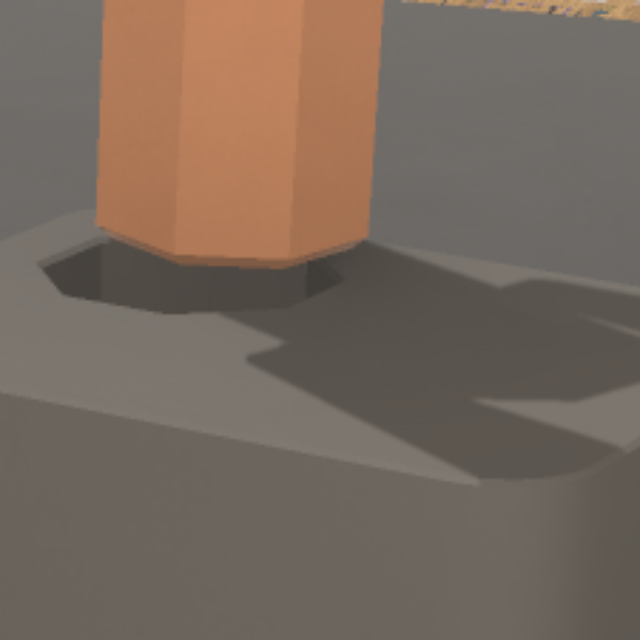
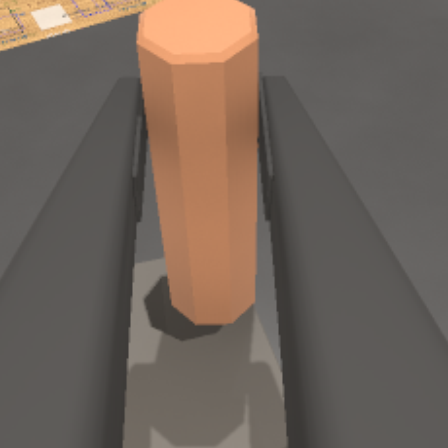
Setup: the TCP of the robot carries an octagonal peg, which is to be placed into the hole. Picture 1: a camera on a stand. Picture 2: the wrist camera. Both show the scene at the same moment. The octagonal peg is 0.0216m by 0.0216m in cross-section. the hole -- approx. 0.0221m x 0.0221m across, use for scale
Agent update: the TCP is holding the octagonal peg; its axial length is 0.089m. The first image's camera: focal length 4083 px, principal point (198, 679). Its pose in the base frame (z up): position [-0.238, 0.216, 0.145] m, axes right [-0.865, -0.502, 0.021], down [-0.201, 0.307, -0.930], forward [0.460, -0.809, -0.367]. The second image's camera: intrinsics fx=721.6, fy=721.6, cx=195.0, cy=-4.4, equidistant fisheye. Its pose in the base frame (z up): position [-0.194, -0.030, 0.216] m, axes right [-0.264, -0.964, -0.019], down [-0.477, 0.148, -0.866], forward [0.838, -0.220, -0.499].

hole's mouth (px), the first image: (189, 271)
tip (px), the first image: (231, 226)
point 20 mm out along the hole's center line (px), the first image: (195, 22)
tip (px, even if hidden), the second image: (213, 292)
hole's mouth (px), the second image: (188, 303)
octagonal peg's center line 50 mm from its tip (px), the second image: (205, 166)
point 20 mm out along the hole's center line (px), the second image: (185, 256)
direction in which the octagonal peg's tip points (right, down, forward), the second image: [0.05, 0.83, 0.55]
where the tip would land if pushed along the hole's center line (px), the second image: (213, 296)
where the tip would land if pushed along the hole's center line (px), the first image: (230, 251)
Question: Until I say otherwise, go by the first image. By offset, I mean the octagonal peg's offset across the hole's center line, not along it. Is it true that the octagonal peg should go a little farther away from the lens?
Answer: No
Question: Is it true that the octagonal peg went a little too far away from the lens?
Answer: Yes
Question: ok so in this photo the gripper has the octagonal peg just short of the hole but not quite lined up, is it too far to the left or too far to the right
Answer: too far to the right
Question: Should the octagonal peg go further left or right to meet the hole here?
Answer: left
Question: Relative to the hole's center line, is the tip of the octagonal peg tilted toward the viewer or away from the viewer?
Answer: away
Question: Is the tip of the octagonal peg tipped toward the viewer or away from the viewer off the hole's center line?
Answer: away
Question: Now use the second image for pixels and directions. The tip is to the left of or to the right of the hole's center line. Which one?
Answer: right
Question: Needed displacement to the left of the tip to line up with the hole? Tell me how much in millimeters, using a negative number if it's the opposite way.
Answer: 6.7
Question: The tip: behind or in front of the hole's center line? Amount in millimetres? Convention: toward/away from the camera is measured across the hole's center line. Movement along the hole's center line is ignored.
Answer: behind, 2.0 mm
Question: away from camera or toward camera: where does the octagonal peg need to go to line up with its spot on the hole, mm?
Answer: toward camera, 2.0 mm
